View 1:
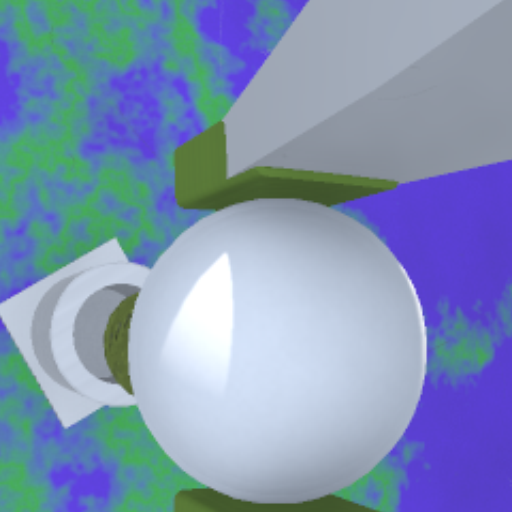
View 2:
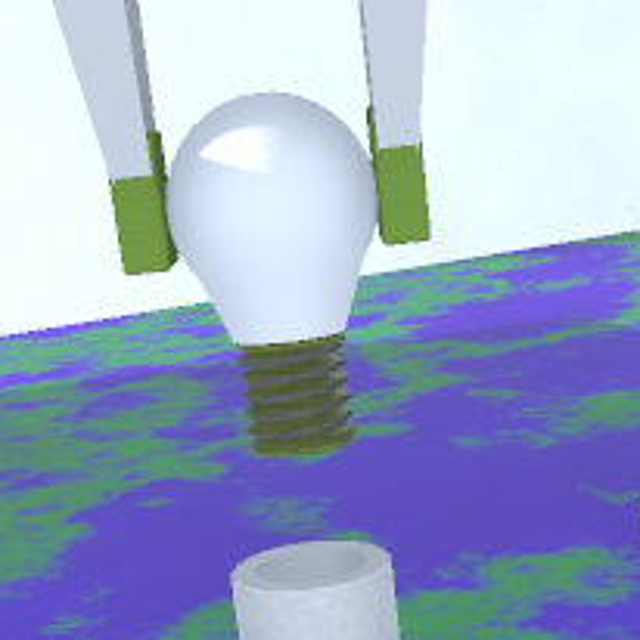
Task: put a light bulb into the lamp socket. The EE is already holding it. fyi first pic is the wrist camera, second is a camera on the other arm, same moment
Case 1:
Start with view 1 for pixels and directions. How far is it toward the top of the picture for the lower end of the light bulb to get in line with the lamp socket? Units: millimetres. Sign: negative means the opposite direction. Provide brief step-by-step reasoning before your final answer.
Leading end at [155, 344], lamp socket at [122, 334]
Gap along the axis ≈ 19.2 mm
Pushed straight in, it lands at [122, 341]
Its miss has a component of 7.3 px toward the bottom of the picture
Scale that way ≈ 5.73 px/mm
Offset = 7.3 / 5.73 = 1.3 mm
So: 1.3
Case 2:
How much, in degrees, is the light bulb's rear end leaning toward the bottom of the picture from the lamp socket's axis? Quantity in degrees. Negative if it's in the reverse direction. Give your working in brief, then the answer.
Leading end at [155, 344]
50 mm back along its center line: [355, 355]
If it were straight, that would be at [326, 359]
The difference has a component of 3.4 px toward the top of the picture
At about 11.78 px/mm, that's 3.4 / 11.78 = 0.3 mm
Its rear end leans asin(0.3 / 50) = 0° that way
So: 0
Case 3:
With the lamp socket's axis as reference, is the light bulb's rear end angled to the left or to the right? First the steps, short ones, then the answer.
Leading end at [155, 344]
50 mm back along its center line: [355, 355]
If it were straight, that would be at [326, 359]
The difference has a component of 29.3 px to the right
At about 9.67 px/mm, that's 29.3 / 9.67 = 3.0 mm
Its rear end leans asin(3.0 / 50) = 3° that way, so its leading end points to the left
So: Right
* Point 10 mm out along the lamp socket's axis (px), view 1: [137, 335]
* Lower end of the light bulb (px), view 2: [303, 445]
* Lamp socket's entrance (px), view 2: [310, 564]
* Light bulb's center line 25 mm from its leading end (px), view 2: [282, 281]
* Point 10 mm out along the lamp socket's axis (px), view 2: [302, 504]
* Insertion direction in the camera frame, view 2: [0.10, 0.92, 0.38]
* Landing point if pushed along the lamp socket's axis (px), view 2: [318, 563]
